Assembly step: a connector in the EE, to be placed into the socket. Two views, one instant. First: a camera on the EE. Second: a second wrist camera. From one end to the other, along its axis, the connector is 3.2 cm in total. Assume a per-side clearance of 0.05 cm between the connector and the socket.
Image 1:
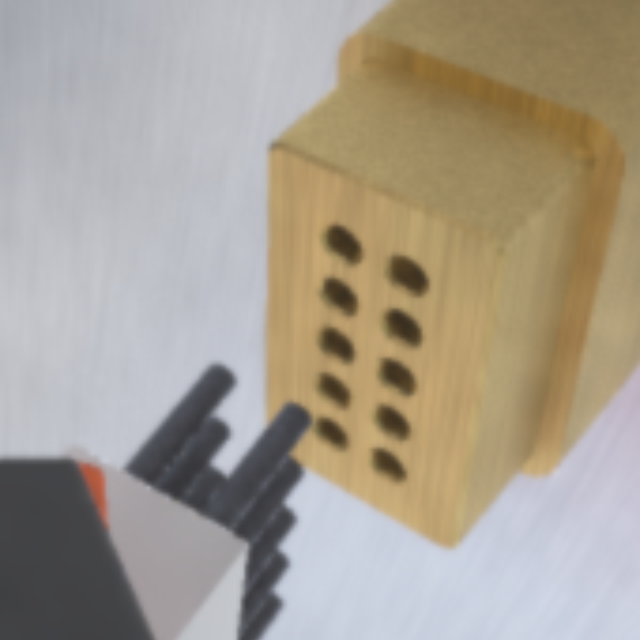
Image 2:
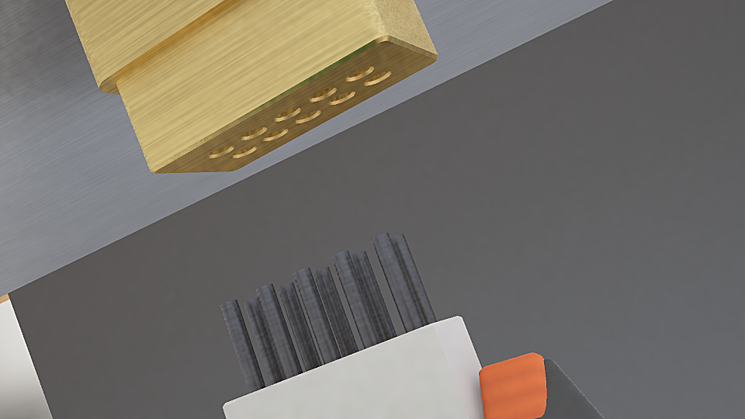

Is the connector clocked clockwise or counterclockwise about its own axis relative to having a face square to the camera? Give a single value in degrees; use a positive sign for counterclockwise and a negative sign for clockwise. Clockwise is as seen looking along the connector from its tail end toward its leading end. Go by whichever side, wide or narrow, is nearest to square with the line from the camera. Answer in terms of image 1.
17
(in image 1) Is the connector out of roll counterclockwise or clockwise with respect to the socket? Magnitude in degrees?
4° clockwise
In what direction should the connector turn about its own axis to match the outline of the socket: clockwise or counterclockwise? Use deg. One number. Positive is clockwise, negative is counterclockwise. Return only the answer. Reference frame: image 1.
-4
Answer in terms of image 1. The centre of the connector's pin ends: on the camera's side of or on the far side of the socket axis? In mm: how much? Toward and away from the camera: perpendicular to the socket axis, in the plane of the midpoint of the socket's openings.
5 mm to the camera's side
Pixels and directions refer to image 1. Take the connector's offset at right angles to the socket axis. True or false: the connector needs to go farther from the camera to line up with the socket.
True
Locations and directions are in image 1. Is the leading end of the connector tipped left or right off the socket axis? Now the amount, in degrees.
5° left
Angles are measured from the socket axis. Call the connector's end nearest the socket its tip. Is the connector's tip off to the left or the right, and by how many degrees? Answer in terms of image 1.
The left, 5°
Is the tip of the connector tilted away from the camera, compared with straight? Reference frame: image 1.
Yes
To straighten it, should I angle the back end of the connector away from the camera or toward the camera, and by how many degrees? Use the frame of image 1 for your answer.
Away from the camera, 2 degrees
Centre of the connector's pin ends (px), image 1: (248, 494)
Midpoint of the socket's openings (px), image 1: (365, 360)
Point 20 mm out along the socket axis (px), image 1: (193, 540)
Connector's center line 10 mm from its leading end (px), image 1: (161, 607)
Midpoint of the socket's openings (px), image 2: (297, 116)
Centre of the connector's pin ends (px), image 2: (311, 270)
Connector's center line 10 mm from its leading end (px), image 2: (340, 352)
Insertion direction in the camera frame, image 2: [-0.39, -0.92, 0.11]
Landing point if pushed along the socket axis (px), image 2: (255, 132)
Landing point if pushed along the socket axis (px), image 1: (401, 332)
